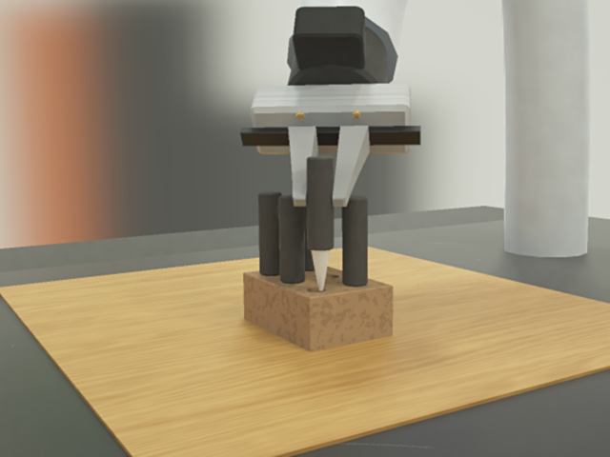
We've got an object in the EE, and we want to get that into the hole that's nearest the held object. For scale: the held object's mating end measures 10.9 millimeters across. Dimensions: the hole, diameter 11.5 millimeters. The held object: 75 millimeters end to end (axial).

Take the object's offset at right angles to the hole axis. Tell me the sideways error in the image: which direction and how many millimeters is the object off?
Right, 3 mm
